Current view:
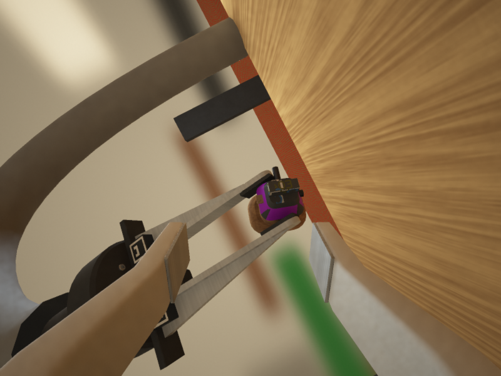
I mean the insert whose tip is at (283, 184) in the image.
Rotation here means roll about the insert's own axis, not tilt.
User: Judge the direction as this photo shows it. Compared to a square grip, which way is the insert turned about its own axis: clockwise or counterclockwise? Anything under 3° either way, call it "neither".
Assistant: Clockwise
